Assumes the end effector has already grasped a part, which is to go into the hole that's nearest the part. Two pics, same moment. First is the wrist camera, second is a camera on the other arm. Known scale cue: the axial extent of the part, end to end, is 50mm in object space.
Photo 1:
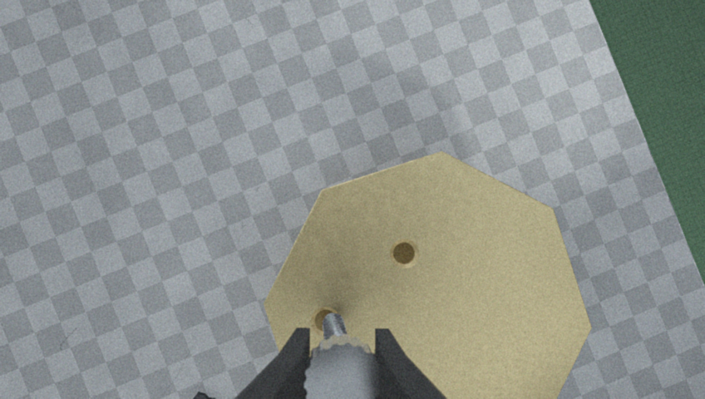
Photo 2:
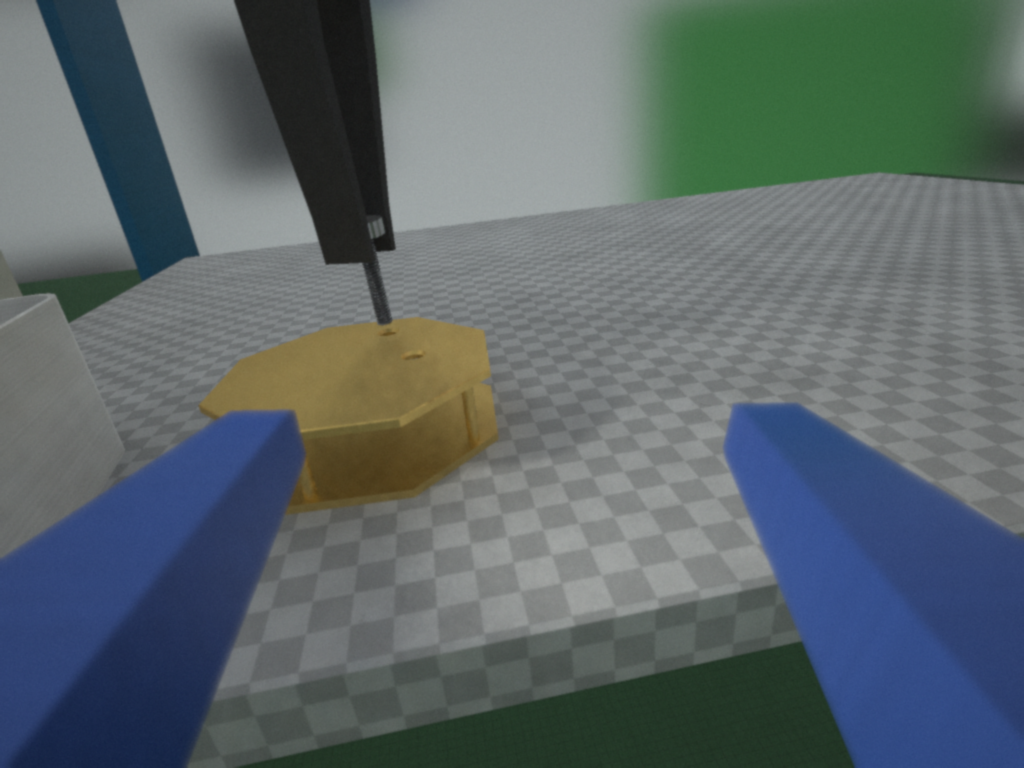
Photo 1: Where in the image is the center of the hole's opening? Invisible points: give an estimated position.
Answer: (325, 321)
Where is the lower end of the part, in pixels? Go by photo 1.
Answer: (333, 323)
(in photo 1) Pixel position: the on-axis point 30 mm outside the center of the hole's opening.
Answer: (321, 349)
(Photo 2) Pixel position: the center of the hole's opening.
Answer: (387, 332)
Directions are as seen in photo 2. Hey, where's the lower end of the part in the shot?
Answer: (385, 322)
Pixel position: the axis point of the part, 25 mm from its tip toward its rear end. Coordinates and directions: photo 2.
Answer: (373, 273)
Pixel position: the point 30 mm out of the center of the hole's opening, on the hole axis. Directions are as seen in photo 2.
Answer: (376, 273)
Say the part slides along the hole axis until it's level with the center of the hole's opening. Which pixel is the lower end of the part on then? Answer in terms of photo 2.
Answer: (387, 334)
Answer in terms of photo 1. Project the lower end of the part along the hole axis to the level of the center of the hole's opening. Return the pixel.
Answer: (333, 318)
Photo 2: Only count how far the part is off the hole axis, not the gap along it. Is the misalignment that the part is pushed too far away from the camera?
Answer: No
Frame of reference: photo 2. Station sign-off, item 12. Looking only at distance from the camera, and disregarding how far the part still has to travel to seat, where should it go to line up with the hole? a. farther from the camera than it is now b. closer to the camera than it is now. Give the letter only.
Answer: a
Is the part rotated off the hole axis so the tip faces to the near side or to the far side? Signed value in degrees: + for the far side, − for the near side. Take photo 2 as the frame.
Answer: +4
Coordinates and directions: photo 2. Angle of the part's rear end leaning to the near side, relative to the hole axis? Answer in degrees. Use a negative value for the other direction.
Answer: +4
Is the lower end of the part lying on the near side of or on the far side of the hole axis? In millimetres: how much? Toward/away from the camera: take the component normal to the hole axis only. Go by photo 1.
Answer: near side, 1.5 mm
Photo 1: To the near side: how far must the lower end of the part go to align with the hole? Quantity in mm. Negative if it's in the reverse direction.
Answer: -1.5
